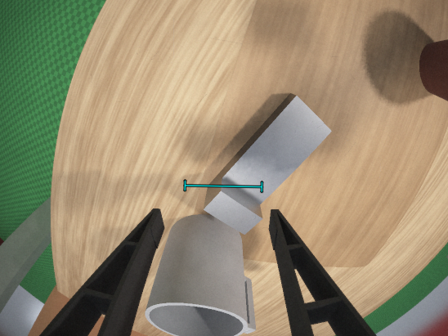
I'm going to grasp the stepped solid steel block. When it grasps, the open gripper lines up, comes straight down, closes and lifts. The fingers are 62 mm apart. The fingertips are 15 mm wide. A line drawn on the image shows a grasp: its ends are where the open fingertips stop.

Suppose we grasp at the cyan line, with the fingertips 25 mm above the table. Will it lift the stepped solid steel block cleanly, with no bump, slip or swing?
No.
